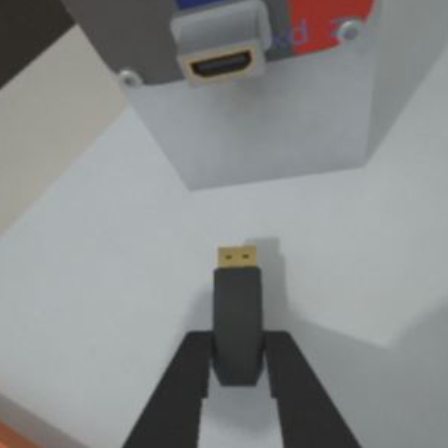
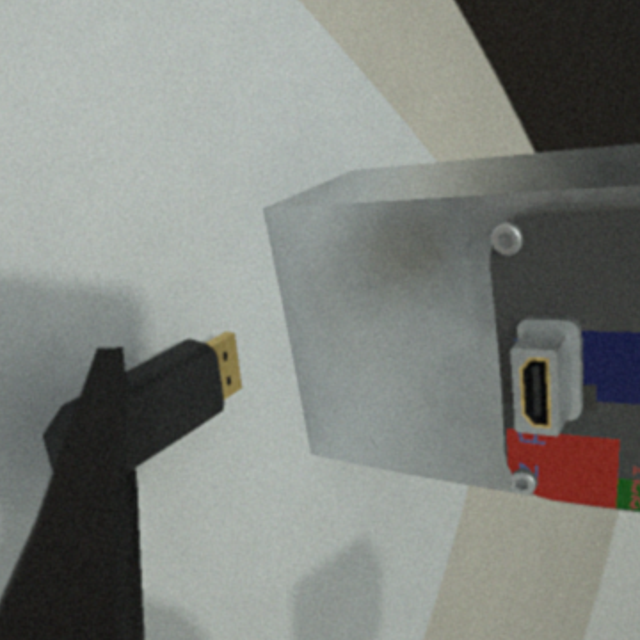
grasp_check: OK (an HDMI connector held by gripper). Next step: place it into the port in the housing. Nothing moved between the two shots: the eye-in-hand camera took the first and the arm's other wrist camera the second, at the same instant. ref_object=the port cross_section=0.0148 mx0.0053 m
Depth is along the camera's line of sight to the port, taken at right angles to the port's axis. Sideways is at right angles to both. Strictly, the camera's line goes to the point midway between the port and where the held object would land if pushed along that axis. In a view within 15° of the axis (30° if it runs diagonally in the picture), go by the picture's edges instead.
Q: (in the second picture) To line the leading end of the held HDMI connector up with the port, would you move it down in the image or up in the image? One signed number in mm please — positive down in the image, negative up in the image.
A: 49.2

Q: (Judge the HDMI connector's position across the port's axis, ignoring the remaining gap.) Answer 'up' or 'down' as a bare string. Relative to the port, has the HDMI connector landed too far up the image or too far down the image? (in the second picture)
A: up

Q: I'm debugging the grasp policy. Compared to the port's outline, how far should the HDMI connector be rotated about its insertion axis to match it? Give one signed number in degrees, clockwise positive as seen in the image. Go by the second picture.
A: -6.1°

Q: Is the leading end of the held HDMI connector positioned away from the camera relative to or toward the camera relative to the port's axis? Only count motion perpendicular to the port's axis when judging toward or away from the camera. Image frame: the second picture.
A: Away

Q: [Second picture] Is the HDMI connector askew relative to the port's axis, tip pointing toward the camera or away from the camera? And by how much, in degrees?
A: 0.0°
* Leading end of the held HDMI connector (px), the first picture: x=237, y=248
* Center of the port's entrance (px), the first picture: x=221, y=65
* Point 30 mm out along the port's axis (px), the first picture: x=220, y=172
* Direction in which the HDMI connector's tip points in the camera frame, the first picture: [0.00, -0.93, 0.36]
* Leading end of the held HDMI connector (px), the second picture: x=232, y=358
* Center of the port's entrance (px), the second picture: x=535, y=393
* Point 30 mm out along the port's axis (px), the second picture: x=478, y=475
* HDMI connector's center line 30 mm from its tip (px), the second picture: x=133, y=417
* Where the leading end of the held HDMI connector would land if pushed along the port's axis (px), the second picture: x=284, y=325
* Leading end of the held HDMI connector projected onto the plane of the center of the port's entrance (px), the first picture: x=237, y=201

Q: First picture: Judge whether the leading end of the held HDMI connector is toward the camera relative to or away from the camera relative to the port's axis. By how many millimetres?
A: Away, 63.9 mm

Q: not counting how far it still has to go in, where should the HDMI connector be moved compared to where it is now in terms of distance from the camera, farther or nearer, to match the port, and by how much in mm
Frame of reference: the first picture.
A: nearer, 63.9 mm
